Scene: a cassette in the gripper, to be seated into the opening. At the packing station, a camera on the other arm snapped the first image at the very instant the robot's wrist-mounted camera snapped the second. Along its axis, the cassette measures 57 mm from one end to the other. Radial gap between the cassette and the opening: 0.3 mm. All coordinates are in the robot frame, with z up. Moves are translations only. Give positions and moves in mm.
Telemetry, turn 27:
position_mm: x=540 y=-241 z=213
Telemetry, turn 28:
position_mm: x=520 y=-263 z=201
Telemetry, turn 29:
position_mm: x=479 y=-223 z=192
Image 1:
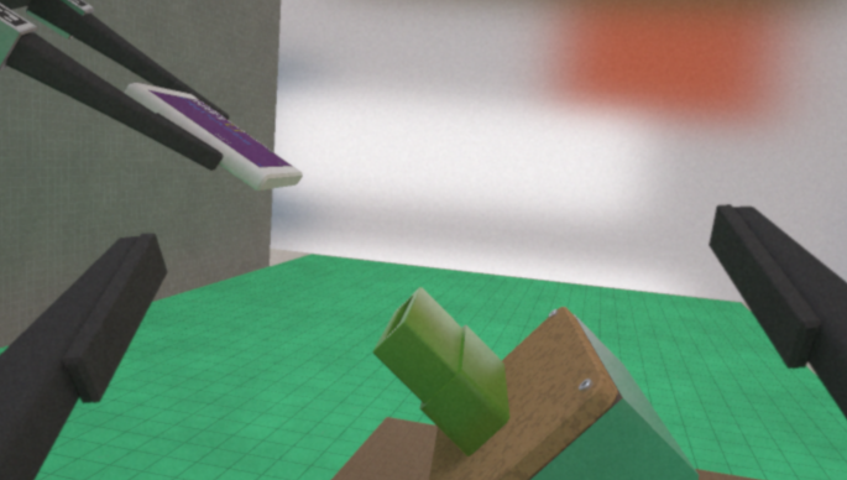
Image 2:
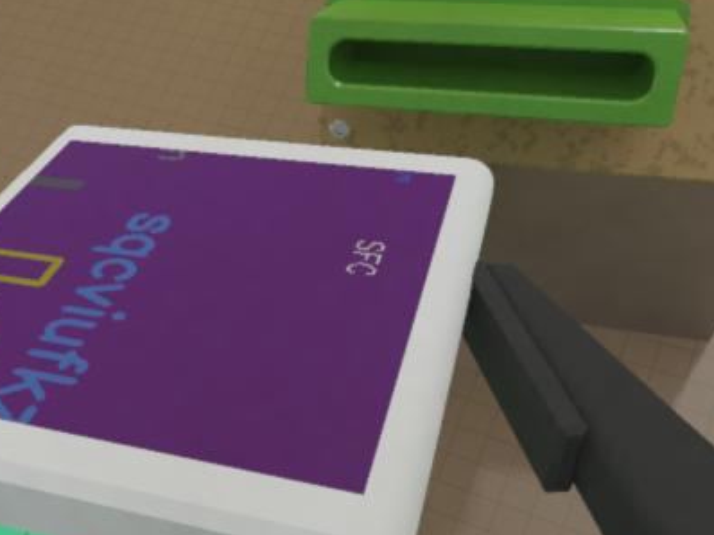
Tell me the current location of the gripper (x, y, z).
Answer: x=479 y=-223 z=192
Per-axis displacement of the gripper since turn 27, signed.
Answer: x=-61 y=18 z=-21
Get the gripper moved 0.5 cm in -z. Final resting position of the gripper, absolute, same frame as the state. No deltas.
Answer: x=479 y=-223 z=187
